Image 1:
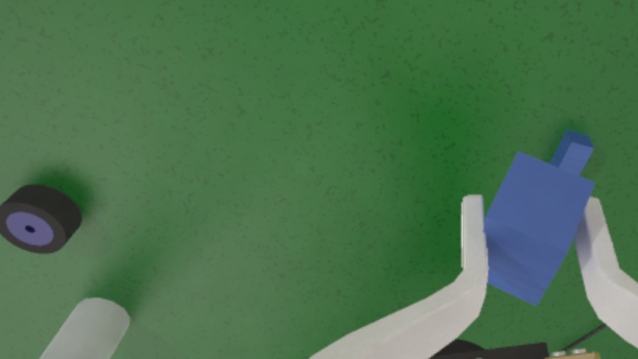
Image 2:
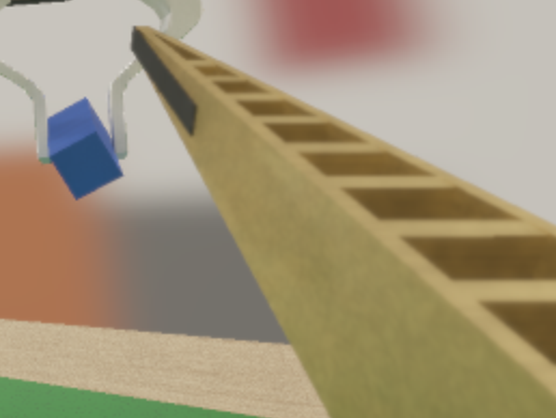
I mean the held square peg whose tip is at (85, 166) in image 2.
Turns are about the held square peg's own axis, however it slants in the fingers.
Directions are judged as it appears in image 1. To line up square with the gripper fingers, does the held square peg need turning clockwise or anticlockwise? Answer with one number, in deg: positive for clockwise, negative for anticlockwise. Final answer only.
-26
